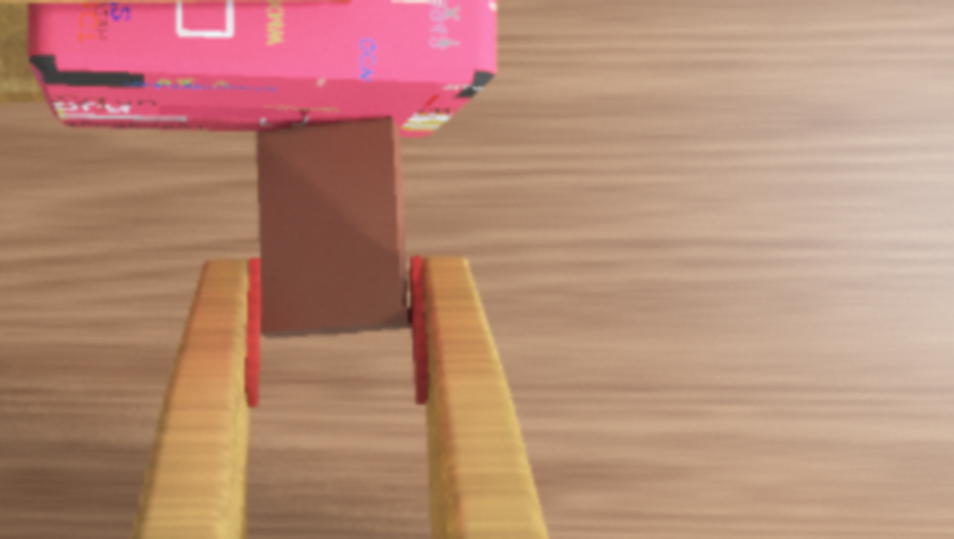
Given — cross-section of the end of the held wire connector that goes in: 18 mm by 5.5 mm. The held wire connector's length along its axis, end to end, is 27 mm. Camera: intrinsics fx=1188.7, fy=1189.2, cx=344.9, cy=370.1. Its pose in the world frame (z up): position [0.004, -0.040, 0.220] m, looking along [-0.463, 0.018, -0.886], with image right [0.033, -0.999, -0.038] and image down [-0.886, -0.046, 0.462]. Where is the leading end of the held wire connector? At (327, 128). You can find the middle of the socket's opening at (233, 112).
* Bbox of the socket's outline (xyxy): [158, 104, 310, 119]
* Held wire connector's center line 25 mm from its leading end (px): (335, 318)
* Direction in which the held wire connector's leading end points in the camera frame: [-0.04, -0.99, 0.11]
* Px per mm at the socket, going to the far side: 1.7

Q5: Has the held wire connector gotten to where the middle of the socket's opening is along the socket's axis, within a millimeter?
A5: Yes
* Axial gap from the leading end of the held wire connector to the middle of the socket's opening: 0.9 mm
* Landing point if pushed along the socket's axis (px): (327, 121)

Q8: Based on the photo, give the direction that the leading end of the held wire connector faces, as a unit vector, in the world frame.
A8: [0.83, 0.09, -0.56]

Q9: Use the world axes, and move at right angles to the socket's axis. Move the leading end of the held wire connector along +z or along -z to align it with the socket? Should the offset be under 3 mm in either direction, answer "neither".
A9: +z

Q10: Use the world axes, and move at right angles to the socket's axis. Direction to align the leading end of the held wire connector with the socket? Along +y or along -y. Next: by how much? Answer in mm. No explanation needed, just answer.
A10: +y, 11.6 mm

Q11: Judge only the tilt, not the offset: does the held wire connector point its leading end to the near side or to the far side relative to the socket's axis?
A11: Far side

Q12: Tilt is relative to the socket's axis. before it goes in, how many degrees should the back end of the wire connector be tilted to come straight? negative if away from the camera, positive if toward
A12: -7°

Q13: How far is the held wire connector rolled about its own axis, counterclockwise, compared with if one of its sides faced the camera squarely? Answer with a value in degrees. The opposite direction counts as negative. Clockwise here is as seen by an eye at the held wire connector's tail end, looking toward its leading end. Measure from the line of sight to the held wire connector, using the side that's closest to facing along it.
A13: 12

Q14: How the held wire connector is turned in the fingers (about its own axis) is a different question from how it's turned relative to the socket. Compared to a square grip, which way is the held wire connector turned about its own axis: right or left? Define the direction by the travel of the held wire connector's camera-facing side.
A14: Left

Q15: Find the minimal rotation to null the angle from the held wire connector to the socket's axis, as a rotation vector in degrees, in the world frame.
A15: [-1, -7, -2]

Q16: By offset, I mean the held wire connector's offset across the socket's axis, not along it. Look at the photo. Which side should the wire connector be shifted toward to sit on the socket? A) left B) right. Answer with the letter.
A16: A

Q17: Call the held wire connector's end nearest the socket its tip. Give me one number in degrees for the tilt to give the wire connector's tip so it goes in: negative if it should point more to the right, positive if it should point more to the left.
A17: -2°

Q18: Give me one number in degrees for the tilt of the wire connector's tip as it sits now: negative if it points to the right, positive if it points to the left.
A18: +2°

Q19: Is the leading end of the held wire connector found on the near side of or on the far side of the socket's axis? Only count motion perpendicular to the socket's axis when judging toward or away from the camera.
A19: Far side

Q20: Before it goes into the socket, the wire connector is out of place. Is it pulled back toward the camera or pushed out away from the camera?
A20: Pushed out

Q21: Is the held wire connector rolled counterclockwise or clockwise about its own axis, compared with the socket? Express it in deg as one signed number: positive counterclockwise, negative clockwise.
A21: 20

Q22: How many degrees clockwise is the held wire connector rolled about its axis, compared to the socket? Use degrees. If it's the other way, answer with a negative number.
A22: -20
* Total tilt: 7 degrees
